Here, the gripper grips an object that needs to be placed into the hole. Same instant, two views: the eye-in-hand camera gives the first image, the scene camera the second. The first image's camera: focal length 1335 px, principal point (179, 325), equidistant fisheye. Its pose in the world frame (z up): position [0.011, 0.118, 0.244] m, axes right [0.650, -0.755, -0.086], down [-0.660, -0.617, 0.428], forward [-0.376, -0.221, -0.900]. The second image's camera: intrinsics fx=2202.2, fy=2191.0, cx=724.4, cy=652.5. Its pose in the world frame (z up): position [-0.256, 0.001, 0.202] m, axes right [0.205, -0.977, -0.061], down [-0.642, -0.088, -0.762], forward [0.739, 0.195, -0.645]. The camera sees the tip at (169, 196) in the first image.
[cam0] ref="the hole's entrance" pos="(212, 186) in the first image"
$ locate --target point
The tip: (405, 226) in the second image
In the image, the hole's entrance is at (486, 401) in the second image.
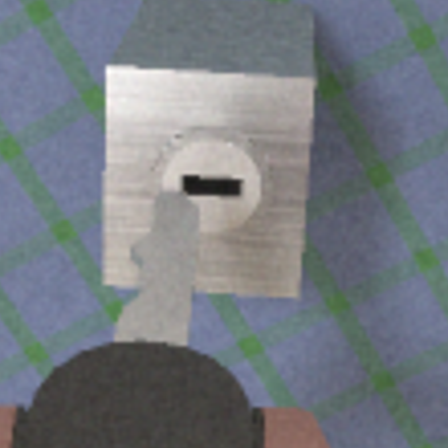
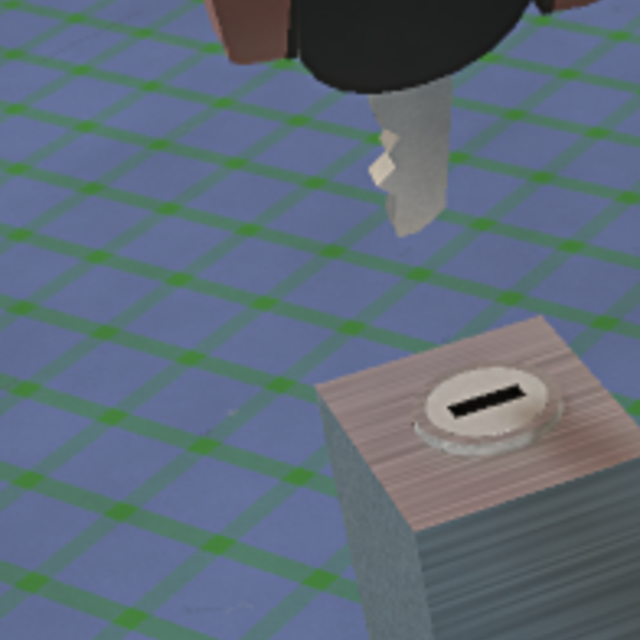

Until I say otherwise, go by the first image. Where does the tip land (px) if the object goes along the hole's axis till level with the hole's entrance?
(183, 145)

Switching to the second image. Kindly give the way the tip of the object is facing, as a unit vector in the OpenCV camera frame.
[-0.15, 0.45, 0.88]

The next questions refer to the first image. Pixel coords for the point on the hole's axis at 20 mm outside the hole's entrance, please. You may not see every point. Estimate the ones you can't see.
(202, 235)

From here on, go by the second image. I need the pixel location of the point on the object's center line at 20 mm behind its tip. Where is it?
(408, 110)

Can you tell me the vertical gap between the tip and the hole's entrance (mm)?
22 mm

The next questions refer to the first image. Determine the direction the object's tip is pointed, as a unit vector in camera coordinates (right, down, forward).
[0.09, -0.78, 0.62]

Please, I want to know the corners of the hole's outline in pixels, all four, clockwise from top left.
(181, 174), (243, 178), (242, 197), (180, 194)

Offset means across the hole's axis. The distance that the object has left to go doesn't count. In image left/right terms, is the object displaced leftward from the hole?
Yes

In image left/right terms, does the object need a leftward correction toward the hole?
No

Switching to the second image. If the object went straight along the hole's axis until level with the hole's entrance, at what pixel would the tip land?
(433, 388)

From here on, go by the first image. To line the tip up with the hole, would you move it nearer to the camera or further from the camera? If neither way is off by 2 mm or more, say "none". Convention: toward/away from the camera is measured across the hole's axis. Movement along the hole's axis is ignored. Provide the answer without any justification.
Further

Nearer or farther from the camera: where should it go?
farther

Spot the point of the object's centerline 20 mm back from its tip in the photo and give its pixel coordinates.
(154, 313)

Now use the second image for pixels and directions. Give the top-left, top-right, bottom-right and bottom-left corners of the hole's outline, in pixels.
(446, 406), (517, 384), (527, 396), (455, 419)

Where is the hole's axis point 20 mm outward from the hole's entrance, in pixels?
(463, 255)

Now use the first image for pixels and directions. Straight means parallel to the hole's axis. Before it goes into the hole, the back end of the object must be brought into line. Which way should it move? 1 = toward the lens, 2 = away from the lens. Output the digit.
1

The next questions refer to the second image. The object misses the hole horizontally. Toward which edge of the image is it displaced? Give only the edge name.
left

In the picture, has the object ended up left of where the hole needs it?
Yes
